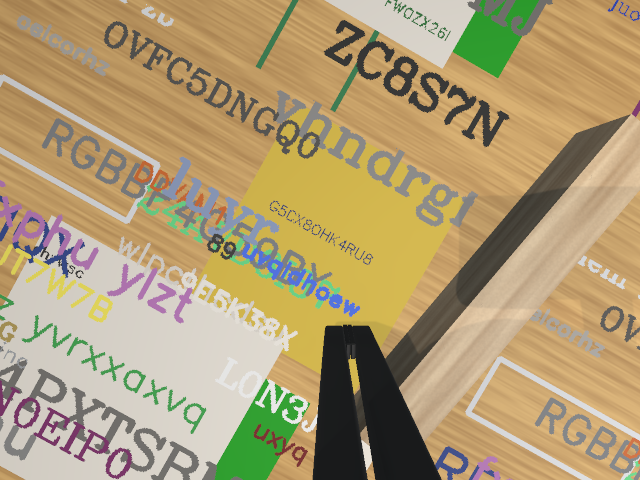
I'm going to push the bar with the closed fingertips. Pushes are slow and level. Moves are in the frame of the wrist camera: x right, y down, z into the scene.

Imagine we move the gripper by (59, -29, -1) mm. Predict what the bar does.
It slides along with almost no turn.

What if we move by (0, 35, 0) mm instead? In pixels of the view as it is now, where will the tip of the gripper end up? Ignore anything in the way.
(347, 425)

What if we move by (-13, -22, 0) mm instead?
(312, 272)
